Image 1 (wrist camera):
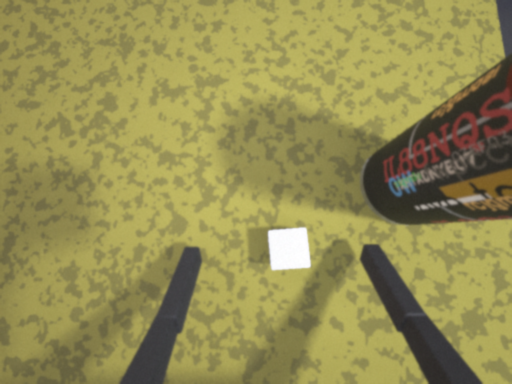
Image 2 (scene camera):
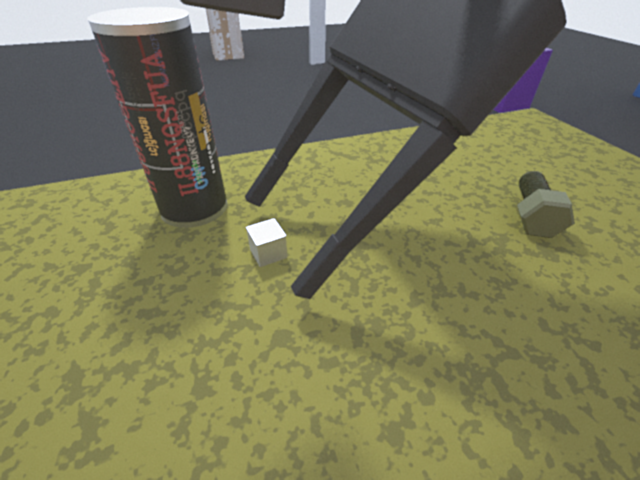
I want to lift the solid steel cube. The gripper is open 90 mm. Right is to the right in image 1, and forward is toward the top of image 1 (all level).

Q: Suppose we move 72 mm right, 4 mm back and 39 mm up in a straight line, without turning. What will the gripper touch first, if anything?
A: Nothing
